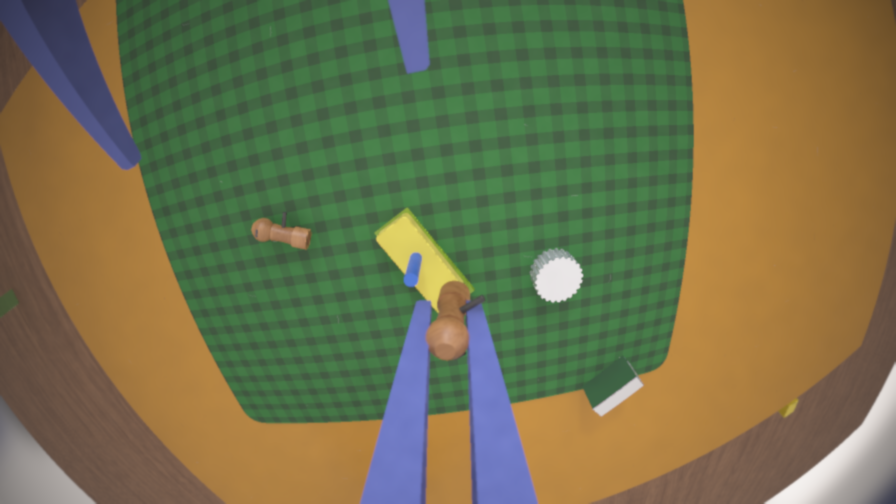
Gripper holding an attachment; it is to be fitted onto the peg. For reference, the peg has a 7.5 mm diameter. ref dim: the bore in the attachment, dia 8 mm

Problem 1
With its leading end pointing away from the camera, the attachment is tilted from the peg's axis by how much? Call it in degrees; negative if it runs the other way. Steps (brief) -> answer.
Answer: If it were straight, the attachment would be seen about 26° from end-on
It's seen about 30° from end-on
Its back end leans 30 - 26 = 4° farther from the camera, so its leading end points closer to the camera
Final answer: -4

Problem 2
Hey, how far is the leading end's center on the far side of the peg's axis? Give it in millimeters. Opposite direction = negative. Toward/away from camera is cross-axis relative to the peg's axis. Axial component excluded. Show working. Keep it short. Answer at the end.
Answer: Leading end at x=454, y=293, peg at x=410, y=280
Gap along the axis ≈ 37.8 mm
Pushed straight on, it lands at x=453, y=261
Its miss has a component of 23.2 px closer to the camera
Scale that way ≈ 1.79 px/mm
Offset = 23.2 / 1.79 = 13.0 mm
Final answer: -13.0

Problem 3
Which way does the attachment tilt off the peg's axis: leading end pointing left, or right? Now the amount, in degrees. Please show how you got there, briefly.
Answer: Leading end at x=454, y=293
30 mm back along its center line: x=447, y=336
If it were straight, that would be at x=456, y=331
The difference has a component of 7.8 px left
At about 2.89 px/mm, that's 7.8 / 2.89 = 2.7 mm
Its back end leans asin(2.7 / 30) = 5° that way, so its leading end points right
Final answer: Right, 5 deg

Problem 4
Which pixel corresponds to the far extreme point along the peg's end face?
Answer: x=410, y=286

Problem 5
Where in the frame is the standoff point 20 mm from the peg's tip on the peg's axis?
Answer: x=407, y=297

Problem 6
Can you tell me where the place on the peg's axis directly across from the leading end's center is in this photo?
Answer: x=402, y=315
